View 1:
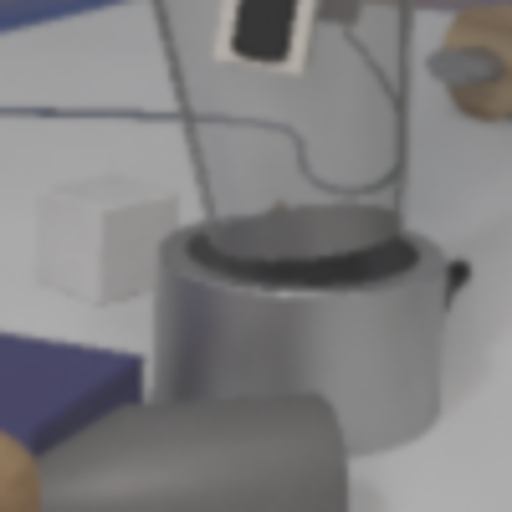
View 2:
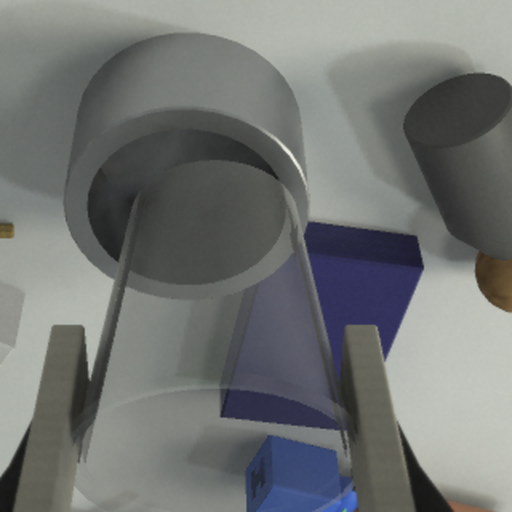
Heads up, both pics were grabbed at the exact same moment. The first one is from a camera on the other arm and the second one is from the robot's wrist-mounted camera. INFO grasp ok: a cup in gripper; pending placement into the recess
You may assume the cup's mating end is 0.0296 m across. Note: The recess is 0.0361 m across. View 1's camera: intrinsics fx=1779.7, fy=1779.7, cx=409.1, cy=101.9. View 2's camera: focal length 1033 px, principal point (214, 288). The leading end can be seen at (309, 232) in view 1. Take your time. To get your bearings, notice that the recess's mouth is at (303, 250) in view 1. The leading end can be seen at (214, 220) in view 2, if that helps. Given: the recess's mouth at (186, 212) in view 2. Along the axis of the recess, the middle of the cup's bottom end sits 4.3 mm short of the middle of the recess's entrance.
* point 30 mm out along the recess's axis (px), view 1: (311, 58)
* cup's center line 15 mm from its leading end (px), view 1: (299, 135)
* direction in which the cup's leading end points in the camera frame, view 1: [0.09, 0.98, 0.18]
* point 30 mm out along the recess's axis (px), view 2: (183, 329)
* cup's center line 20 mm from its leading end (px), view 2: (214, 309)
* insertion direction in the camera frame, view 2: [0.00, -0.68, 0.73]
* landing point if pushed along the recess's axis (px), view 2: (214, 205)
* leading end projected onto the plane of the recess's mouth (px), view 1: (308, 260)
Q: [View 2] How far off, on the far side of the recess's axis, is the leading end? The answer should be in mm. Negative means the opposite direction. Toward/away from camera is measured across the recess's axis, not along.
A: -1.8
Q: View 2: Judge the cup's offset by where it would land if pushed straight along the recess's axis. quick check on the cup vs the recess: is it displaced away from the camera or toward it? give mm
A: toward the camera, 1.8 mm
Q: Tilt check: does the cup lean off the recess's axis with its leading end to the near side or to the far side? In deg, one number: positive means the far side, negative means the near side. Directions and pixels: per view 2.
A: -8
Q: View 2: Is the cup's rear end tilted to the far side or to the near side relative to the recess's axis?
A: far side
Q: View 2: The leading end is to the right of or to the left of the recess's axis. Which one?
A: right
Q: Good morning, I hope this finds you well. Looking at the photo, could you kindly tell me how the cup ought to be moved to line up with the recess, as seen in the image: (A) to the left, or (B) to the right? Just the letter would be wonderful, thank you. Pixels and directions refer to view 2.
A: A
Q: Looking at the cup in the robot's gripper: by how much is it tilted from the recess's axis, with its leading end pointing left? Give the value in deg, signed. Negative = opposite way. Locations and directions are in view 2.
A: 0
